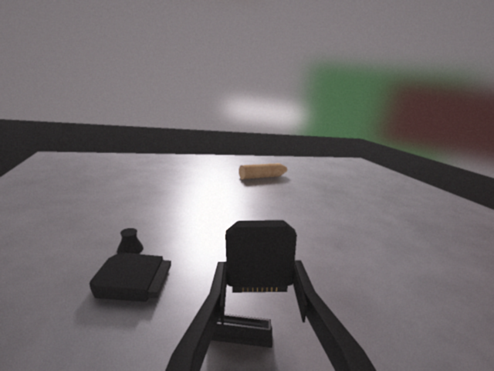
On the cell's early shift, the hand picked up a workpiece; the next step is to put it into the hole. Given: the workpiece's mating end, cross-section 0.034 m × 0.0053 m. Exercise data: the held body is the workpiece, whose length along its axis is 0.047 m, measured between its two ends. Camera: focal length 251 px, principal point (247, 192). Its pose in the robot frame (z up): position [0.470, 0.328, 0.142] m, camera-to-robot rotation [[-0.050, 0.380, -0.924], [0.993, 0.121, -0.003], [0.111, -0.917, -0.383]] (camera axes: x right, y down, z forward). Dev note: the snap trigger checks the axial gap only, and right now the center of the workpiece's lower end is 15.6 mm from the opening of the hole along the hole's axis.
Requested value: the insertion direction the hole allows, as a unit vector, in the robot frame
[0.00, 0.00, -1.00]
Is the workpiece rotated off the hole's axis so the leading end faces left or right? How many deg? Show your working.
Leading end at (259, 289)
30 mm back along its center line: (260, 249)
If it were straight, that would be at (266, 249)
The difference has a component of 5.9 px left
At about 1.74 px/mm, that's 5.9 / 1.74 = 3.4 mm
Its top leans asin(3.4 / 30) = 7° that way, so its leading end points right
Answer: 7° right
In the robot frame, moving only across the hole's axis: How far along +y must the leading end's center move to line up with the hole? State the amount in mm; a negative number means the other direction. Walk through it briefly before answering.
Move right ≈ -8.4 mm, along [0.08, 1.00, 0.00]
Move farther from the camera ≈ -11.8 mm, along [-1.00, 0.08, 0.00]
y: -8.4 × 1.0 + -11.8 × 0.08 = -9.3 mm
Answer: -9.3
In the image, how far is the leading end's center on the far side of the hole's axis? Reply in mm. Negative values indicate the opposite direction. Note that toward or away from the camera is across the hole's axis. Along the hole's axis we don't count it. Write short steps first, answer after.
Leading end at (259, 289), hole at (240, 321)
Gap along the axis ≈ 15.6 mm
Pushed straight in, it lands at (256, 308)
Its miss has a component of 15.6 px farther from the camera
Scale that way ≈ 1.32 px/mm
Offset = 15.6 / 1.32 = 11.8 mm
Answer: 11.8
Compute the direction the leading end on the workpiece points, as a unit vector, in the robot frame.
[-0.01, 0.11, -0.99]
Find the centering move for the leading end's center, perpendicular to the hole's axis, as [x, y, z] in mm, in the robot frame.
[11.1, -9.3, 0.0]
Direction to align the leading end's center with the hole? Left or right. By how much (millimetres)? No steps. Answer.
8.4 mm left
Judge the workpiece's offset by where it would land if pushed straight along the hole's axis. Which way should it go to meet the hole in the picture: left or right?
Left
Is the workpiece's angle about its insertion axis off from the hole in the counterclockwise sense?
Yes.
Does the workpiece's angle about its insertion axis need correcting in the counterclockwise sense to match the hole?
No.
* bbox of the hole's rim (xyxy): [211, 313, 269, 328]
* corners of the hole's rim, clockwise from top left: (213, 313), (268, 320), (269, 328), (211, 321)
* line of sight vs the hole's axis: 40°
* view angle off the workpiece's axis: 46°
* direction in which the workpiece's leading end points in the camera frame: [0.00, 0.92, 0.39]
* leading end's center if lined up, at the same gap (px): (243, 301)
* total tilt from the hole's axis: 7°
